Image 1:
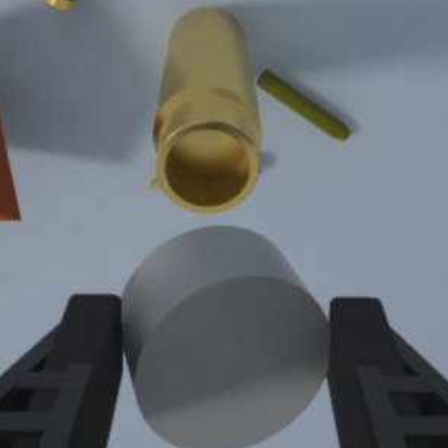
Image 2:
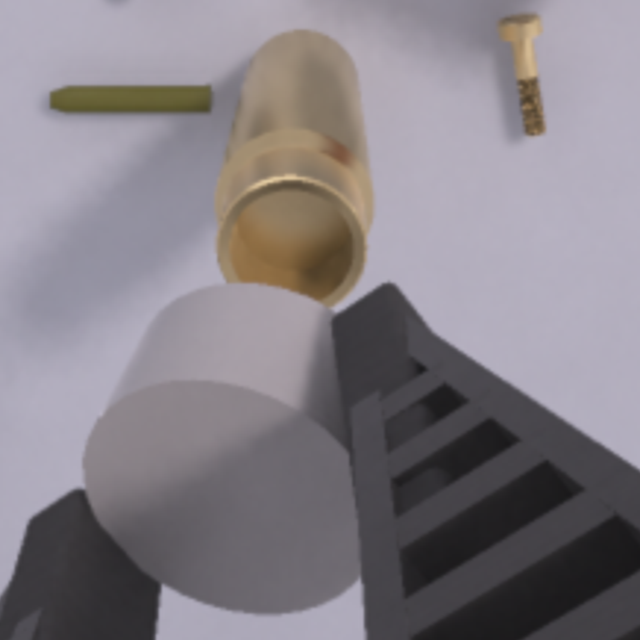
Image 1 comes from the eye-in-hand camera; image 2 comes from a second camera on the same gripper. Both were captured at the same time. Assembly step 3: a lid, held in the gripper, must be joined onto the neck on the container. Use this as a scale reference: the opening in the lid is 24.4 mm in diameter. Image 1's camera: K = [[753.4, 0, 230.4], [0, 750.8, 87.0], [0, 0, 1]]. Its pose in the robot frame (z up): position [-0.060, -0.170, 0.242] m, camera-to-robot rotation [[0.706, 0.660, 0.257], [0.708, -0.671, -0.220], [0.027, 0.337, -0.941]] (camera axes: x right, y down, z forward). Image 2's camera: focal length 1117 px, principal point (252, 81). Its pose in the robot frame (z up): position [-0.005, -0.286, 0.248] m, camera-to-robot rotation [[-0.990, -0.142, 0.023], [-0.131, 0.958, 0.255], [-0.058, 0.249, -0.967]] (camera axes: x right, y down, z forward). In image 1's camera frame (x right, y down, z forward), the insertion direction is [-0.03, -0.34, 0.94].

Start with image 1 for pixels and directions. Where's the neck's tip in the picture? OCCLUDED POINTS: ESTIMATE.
(207, 169)

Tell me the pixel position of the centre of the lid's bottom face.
(208, 306)

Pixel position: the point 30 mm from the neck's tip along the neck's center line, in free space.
(207, 242)

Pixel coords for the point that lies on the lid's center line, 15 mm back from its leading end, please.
(236, 365)

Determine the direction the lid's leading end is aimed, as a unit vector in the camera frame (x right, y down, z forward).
[-0.29, -0.29, 0.91]

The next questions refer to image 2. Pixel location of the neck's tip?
(291, 249)

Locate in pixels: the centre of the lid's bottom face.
(264, 395)

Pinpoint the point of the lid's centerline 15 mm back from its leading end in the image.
(227, 498)

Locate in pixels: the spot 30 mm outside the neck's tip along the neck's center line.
(285, 347)

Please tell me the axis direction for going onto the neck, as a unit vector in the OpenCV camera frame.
[0.06, -0.25, 0.97]

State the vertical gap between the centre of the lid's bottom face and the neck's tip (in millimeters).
44.9 mm

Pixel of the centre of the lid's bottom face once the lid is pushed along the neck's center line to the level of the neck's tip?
(278, 235)

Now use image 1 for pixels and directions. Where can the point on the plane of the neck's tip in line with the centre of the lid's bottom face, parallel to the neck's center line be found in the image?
(208, 180)

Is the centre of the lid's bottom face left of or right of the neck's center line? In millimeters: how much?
right, 0.2 mm

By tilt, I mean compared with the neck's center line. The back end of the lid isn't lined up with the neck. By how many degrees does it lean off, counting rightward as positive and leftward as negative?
+15°

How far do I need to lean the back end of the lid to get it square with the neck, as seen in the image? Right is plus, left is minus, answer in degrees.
-15°

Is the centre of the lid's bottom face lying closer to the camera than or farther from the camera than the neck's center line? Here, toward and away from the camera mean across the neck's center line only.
farther

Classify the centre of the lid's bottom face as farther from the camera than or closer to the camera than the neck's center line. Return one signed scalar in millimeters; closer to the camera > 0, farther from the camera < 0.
-2.8

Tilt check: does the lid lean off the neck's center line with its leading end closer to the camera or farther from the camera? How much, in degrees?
farther, 2°
